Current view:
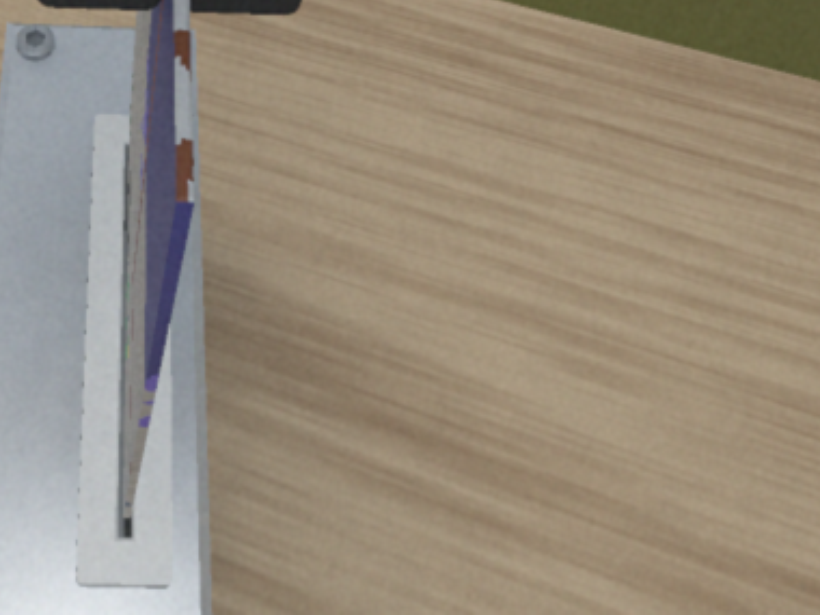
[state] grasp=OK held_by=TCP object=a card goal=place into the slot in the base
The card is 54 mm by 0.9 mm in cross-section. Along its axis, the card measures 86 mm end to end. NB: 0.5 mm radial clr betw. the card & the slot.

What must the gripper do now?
It's lined up and straight, so guide it straight in.

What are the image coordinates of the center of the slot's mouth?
[128, 317]

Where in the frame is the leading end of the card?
[130, 287]

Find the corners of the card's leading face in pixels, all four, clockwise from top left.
[129, 115], [135, 115], [130, 505], [122, 505]

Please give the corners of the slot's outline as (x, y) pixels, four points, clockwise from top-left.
[125, 145], [137, 145], [132, 534], [117, 534]

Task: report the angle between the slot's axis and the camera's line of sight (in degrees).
19

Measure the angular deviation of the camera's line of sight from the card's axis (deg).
20

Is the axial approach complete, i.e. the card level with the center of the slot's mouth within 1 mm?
No

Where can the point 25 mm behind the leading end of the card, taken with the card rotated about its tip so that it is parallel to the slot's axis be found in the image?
[139, 208]

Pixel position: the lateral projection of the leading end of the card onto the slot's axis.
[132, 284]

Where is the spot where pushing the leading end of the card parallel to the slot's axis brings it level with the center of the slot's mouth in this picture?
[126, 320]
